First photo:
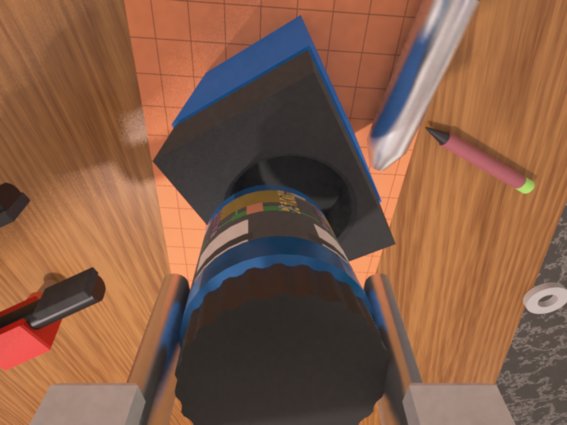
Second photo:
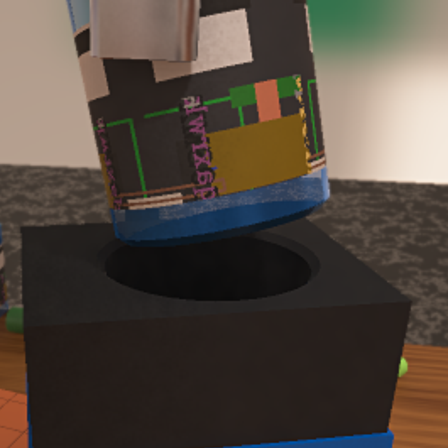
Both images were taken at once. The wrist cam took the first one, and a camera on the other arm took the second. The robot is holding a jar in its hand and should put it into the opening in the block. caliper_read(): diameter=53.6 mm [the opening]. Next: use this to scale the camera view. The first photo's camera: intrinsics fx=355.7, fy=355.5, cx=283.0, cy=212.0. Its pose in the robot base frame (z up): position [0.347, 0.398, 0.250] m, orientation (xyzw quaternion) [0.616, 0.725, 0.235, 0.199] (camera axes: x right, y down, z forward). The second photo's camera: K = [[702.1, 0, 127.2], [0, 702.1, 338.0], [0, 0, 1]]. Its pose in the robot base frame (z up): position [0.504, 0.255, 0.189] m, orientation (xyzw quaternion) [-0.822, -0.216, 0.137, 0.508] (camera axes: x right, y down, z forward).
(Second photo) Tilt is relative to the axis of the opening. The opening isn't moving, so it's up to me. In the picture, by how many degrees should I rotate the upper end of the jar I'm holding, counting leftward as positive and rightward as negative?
-12°
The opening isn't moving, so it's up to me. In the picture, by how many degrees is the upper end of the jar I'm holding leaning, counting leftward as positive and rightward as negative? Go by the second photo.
12°
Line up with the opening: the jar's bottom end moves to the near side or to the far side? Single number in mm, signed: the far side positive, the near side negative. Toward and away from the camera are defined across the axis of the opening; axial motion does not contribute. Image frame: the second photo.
10
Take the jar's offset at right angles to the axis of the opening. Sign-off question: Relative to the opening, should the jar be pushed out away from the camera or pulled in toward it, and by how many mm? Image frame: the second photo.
Out away from the camera, 10 mm
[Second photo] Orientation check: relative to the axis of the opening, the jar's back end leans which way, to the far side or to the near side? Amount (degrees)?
Far side, 9 degrees
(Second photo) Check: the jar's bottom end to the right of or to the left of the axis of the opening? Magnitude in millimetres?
Right, 3 mm
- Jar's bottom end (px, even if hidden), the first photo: [268, 242]
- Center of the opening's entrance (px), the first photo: [290, 213]
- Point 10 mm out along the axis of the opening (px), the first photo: [290, 228]
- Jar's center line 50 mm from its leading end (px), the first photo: [277, 322]
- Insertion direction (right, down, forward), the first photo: [0.00, -0.59, 0.81]
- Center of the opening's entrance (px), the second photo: [206, 257]
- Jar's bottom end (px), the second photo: [221, 222]
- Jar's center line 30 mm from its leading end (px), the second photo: [199, 92]
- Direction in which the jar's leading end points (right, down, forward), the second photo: [0.20, 0.94, 0.28]
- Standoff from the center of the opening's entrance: 13 mm
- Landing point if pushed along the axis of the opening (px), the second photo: [218, 271]
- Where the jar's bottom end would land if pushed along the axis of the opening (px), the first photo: [269, 223]
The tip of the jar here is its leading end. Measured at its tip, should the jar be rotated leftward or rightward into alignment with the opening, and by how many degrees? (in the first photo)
Rightward, 5°
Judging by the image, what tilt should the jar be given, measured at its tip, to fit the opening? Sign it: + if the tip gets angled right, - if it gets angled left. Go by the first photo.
5°
